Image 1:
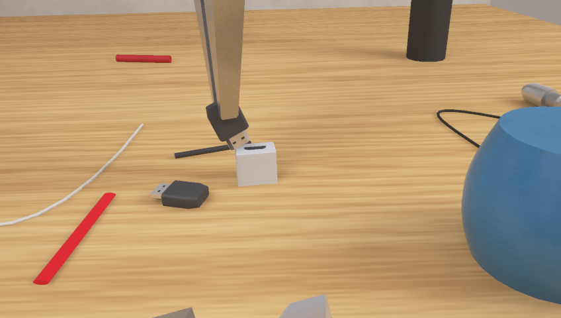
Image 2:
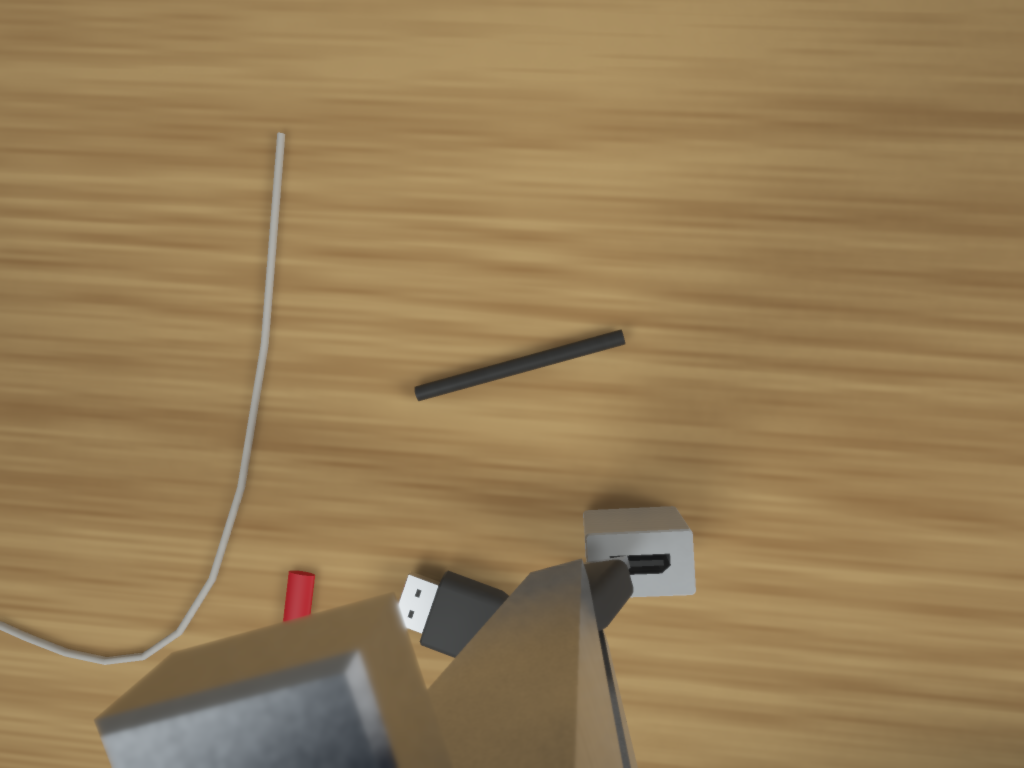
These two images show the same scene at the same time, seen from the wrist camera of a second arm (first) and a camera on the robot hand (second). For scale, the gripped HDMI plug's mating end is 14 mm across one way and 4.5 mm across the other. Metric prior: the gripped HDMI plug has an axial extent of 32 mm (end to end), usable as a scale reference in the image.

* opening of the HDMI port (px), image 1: (255,147)
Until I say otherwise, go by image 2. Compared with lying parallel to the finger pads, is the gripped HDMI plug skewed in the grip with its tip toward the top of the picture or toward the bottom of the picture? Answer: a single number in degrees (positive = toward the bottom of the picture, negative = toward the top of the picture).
8
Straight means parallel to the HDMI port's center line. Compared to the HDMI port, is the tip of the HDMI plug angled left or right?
Right.
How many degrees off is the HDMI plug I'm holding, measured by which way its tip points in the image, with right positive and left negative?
21°
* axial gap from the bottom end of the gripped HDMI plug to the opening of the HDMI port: 2.8 mm
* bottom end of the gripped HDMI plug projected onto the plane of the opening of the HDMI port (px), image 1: (240,148)
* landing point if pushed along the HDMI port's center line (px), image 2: (601,565)
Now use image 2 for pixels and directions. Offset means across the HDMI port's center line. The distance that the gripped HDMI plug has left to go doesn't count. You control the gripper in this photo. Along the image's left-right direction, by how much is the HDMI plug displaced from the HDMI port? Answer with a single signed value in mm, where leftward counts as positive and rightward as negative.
+9.0 mm
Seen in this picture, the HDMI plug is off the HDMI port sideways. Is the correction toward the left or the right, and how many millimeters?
Toward the right, 9.0 mm
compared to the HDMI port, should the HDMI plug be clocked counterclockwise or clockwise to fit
clockwise
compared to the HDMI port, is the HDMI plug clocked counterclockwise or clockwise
counterclockwise
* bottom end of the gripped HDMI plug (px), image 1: (240,145)
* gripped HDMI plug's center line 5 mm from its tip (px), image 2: (595,576)
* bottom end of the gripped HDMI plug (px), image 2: (602,569)
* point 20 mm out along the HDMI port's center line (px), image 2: (650,596)
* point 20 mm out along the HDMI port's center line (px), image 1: (253,118)
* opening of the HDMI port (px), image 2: (640,564)
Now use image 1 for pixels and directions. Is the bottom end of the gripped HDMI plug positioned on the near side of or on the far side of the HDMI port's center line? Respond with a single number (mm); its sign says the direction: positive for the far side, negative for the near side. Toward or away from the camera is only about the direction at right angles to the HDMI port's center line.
-0.2
